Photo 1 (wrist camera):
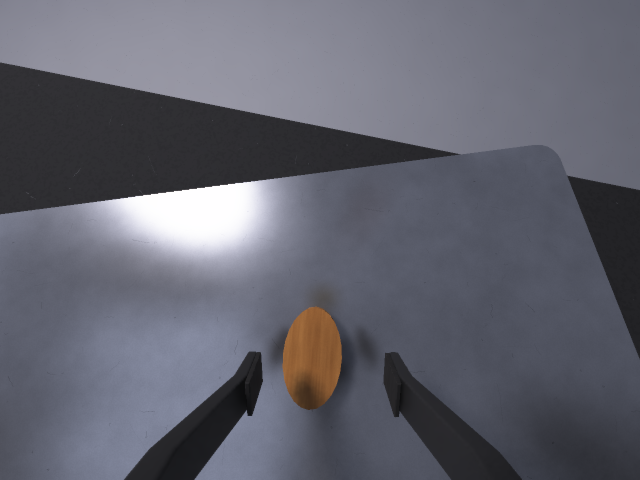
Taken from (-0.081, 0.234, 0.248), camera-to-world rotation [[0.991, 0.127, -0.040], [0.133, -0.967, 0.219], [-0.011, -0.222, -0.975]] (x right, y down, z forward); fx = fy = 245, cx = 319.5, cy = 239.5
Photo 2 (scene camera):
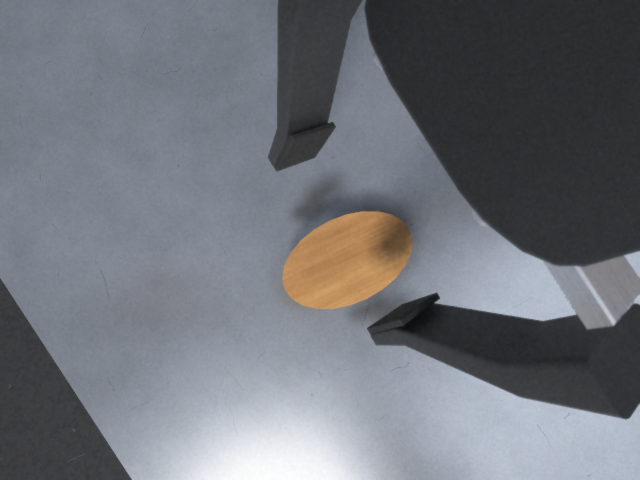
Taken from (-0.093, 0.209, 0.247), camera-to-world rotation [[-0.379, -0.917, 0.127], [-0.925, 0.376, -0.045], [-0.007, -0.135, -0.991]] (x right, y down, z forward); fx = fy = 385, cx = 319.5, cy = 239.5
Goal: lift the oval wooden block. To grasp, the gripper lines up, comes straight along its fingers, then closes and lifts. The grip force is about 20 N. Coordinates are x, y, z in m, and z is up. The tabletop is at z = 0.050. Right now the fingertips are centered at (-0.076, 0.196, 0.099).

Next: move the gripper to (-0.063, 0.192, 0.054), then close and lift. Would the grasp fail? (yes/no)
yes
